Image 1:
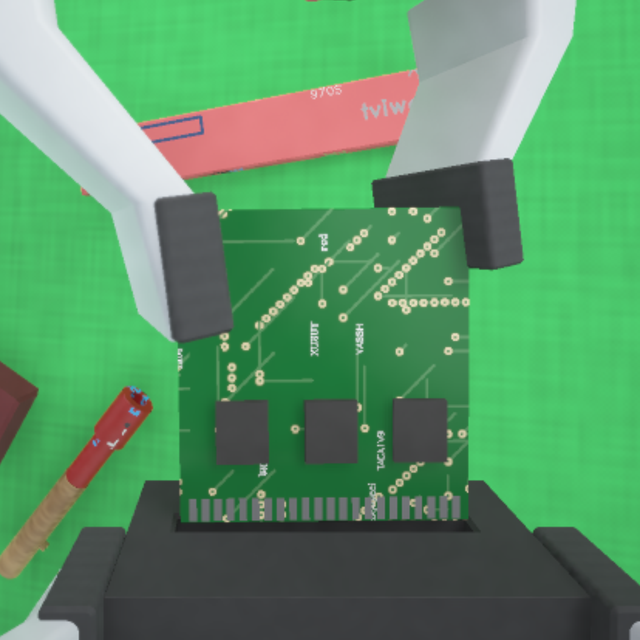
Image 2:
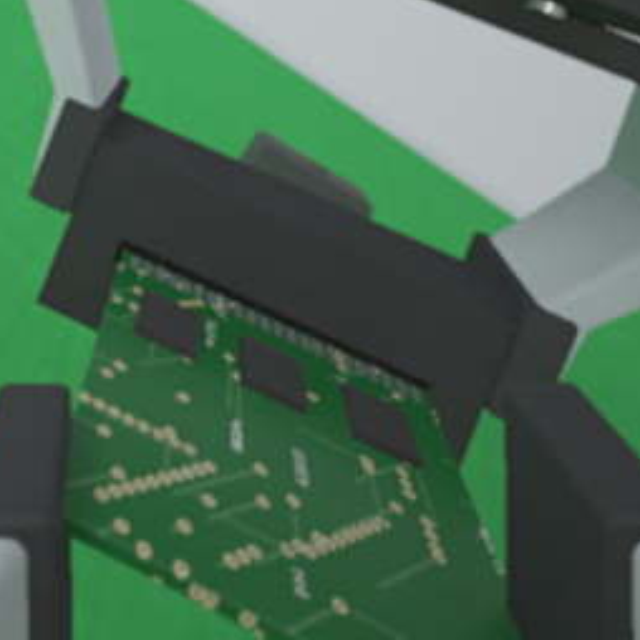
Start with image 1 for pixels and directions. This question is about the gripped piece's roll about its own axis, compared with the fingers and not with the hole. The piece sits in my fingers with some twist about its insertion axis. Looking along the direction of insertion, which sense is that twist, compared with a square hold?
Clockwise
